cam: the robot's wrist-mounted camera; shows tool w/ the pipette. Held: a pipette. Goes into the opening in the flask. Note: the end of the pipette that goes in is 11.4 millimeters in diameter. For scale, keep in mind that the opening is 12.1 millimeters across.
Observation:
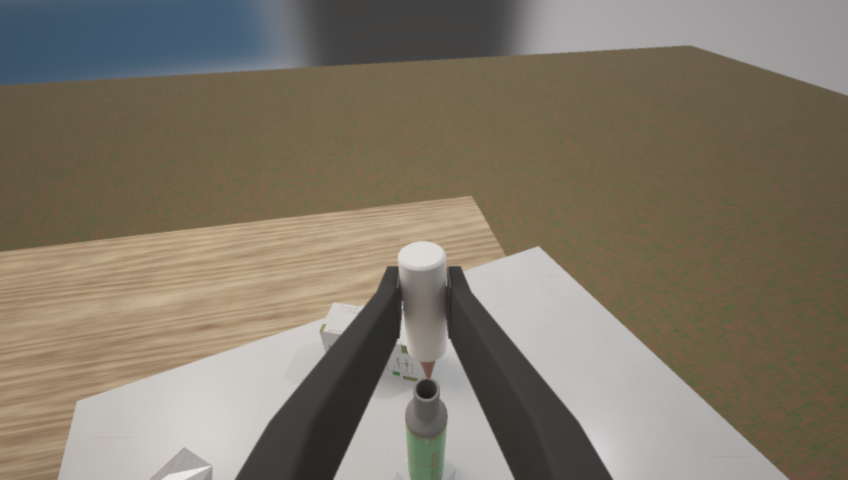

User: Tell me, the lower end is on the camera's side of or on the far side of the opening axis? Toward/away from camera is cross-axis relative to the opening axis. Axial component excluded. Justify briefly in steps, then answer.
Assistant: Lower end at [428, 376], opening at [426, 388]
Gap along the axis ≈ 33.7 mm
Pushed straight in, it lands at [428, 411]
Its miss has a component of 22.1 px towards the camera
Scale that way ≈ 1.74 px/mm
Offset = 22.1 / 1.74 = 12.7 mm
Answer: Camera's side
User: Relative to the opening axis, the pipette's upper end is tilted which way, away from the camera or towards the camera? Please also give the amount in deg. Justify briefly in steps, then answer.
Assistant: Lower end at [428, 376]
50 mm back along its center line: [424, 299]
If it were straight, that would be at [429, 308]
The difference has a component of 9.0 px away from the camera
At about 1.88 px/mm, that's 9.0 / 1.88 = 4.8 mm
Its upper end leans asin(4.8 / 50) = 6° that way, so its lower end points towards the camera
Answer: 6° away
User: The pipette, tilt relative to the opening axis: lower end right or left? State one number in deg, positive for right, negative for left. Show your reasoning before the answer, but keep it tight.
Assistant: Lower end at [428, 376]
50 mm back along its center line: [424, 299]
If it were straight, that would be at [429, 308]
The difference has a component of 5.5 px left
At about 2.47 px/mm, that's 5.5 / 2.47 = 2.2 mm
Its upper end leans asin(2.2 / 50) = 3° that way, so its lower end points right
Answer: 3
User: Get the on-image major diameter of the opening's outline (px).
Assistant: 21
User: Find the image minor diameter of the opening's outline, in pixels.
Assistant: 20
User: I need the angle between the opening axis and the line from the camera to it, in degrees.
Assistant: 29
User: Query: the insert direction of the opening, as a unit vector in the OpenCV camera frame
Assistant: [0.00, 0.77, 0.63]
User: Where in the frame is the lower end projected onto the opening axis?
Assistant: [426, 353]
